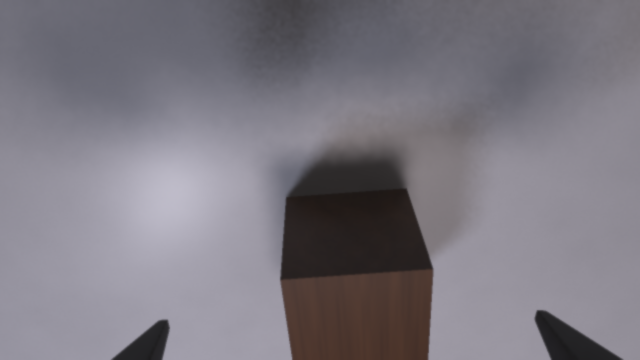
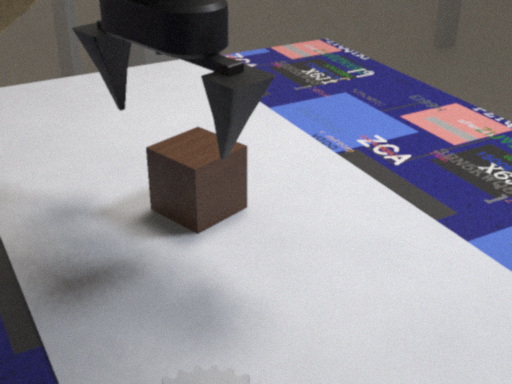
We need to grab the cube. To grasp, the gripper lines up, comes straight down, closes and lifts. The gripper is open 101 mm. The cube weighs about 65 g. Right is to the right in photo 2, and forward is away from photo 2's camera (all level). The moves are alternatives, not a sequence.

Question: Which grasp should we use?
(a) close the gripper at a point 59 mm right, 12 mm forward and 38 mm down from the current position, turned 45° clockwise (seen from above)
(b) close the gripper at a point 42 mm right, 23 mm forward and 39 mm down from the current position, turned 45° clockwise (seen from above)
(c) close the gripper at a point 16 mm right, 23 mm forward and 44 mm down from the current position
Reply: (c)
